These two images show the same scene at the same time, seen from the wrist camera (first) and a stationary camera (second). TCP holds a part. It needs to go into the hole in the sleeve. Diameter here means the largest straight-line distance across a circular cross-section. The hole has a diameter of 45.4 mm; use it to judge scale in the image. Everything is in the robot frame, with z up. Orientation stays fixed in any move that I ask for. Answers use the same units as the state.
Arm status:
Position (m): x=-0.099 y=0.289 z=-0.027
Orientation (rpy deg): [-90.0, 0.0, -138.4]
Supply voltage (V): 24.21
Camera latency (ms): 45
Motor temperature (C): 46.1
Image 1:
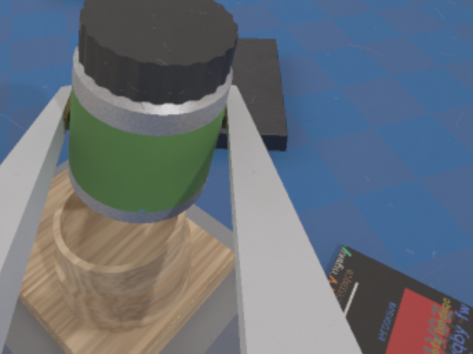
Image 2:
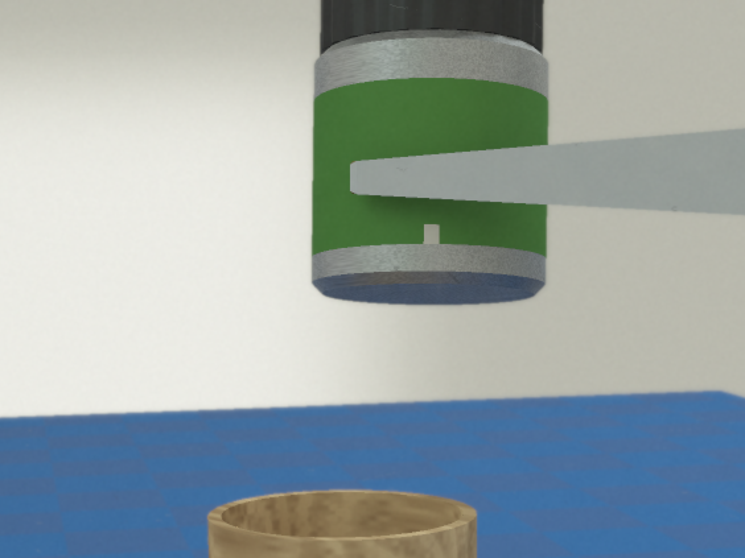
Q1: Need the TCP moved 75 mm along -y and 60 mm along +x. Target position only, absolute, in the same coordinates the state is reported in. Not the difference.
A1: x=-0.039 y=0.214 z=-0.027
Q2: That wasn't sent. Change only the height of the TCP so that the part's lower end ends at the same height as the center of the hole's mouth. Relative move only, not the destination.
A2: x=0.000 y=0.000 z=-0.040
